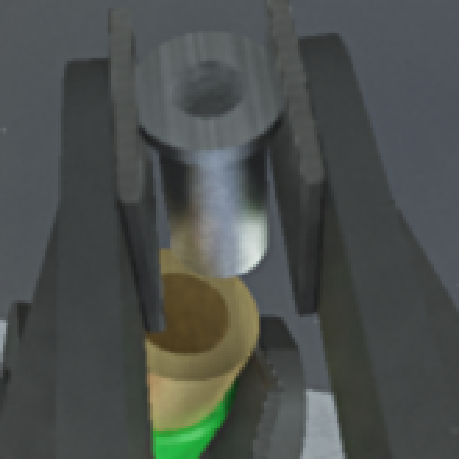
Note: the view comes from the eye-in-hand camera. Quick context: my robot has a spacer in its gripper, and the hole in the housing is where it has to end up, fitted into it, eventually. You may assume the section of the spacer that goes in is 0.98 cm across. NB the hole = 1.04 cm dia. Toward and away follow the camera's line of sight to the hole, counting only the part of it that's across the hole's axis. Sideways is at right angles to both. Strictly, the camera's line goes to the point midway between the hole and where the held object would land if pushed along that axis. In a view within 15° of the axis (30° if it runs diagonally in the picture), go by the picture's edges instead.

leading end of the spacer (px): [219, 237]
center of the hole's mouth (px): [181, 313]
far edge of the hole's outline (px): [198, 277]
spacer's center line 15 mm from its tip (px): [212, 154]
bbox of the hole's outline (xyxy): [131, 272, 229, 355]
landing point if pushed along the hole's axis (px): [199, 279]
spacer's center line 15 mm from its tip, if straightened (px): [260, 148]
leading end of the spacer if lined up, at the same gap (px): [200, 272]
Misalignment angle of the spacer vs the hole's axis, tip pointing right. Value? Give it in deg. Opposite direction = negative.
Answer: 14
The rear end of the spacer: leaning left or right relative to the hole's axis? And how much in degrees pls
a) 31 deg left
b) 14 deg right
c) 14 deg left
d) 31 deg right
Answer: c
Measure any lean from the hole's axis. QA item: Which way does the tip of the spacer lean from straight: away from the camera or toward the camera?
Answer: The tip leans 10° away from the camera.
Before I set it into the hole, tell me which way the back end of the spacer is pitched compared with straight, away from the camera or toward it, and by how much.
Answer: Toward the camera by 10°
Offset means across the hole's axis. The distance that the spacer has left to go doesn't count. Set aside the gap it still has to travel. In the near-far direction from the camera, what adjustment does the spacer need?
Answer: Move it nearer the camera.
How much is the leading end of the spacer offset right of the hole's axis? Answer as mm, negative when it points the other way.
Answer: 0.2
